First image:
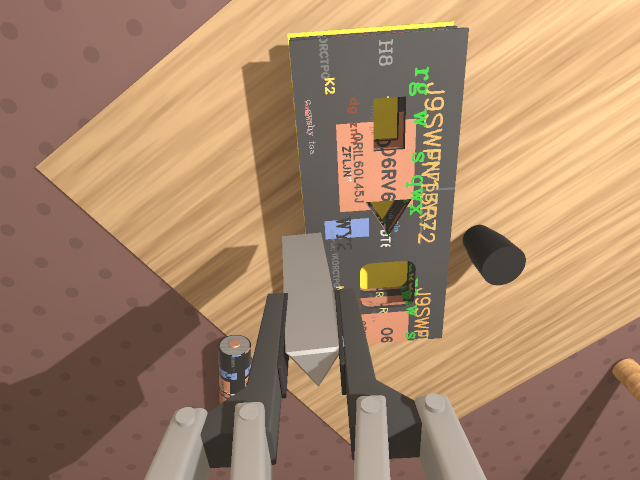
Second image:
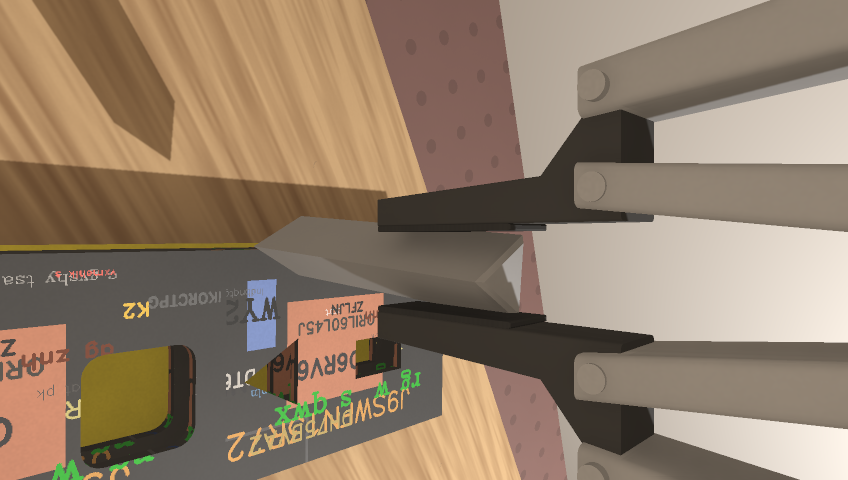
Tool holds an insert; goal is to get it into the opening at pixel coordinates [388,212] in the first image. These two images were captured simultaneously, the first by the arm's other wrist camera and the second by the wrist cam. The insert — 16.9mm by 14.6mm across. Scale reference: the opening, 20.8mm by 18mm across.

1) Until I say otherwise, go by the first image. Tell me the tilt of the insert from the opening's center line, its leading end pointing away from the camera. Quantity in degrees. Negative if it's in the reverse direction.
1

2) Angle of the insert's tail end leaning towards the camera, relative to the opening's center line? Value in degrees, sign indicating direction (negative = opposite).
1

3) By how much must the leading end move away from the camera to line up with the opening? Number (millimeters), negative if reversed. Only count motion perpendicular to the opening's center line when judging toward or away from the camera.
-1.1

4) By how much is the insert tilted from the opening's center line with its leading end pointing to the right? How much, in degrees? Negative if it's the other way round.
-3

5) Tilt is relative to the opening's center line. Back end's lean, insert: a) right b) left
a
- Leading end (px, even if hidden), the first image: (302, 243)
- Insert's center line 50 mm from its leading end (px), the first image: (310, 311)
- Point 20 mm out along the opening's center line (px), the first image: (396, 233)
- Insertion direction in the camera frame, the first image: [-0.03, -0.47, 0.88]
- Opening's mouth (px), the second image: (280, 375)
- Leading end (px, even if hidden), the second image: (283, 245)
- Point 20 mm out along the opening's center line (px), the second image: (320, 388)
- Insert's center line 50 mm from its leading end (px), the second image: (413, 265)
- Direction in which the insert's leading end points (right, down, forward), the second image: [-0.74, -0.08, 0.67]
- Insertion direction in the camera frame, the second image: [-0.73, -0.02, 0.69]
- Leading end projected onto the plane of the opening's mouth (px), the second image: (262, 244)
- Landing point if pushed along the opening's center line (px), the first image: (302, 231)

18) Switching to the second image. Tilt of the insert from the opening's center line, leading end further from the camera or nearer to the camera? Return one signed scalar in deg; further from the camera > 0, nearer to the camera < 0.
-2

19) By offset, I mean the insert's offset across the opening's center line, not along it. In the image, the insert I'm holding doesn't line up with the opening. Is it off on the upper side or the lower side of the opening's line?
upper

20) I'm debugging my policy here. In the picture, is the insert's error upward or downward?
Upward
